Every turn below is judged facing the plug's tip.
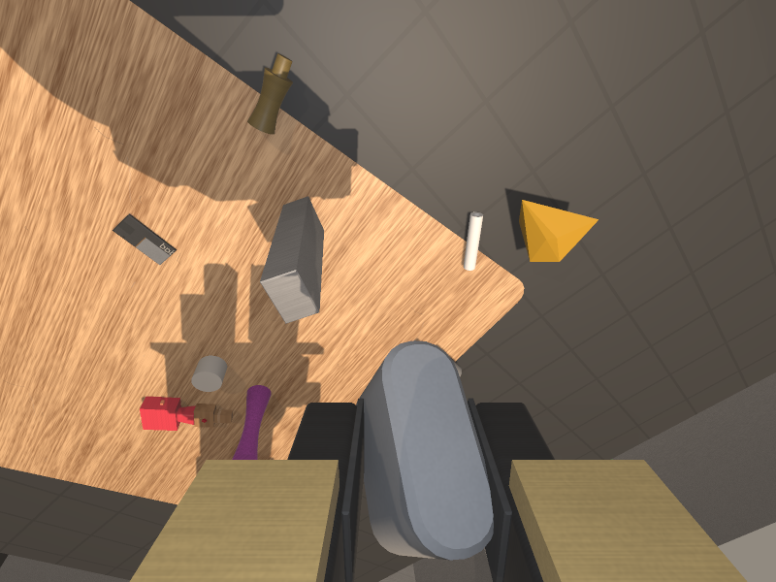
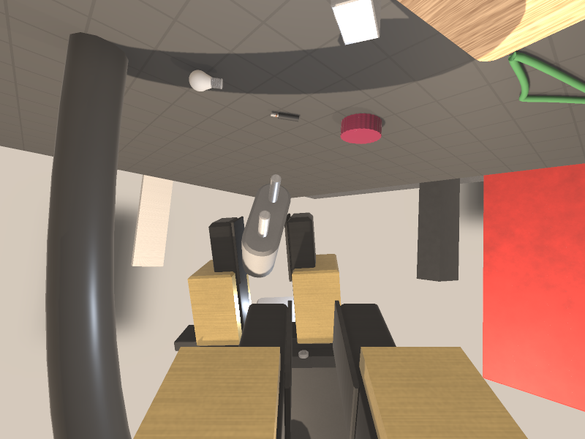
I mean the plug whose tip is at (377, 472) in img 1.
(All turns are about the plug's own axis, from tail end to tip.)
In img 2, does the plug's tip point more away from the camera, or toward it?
toward

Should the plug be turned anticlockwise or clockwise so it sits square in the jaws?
anticlockwise
